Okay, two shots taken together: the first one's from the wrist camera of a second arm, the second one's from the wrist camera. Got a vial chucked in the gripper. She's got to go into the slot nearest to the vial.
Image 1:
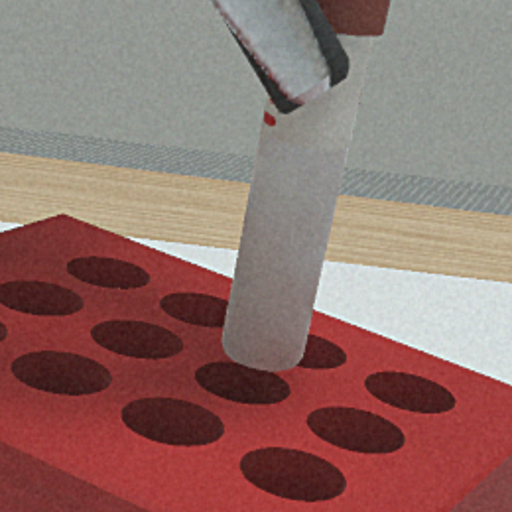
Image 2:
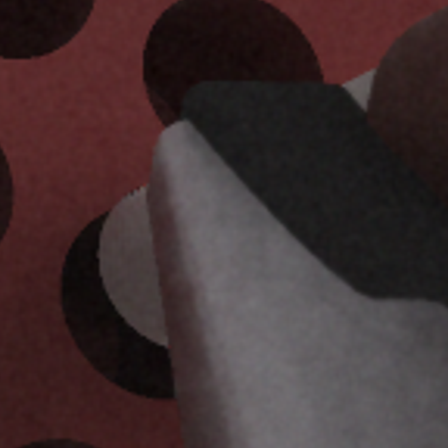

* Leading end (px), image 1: (260, 354)
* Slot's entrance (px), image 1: (242, 382)
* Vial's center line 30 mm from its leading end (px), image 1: (312, 98)
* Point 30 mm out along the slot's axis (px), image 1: (292, 132)
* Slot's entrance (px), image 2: (155, 300)
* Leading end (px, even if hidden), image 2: (175, 267)
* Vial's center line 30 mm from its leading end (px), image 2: (416, 176)
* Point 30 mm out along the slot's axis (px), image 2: (382, 223)
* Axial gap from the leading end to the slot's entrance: 4.0 mm
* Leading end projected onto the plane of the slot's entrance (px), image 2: (151, 275)
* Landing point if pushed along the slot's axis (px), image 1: (254, 384)
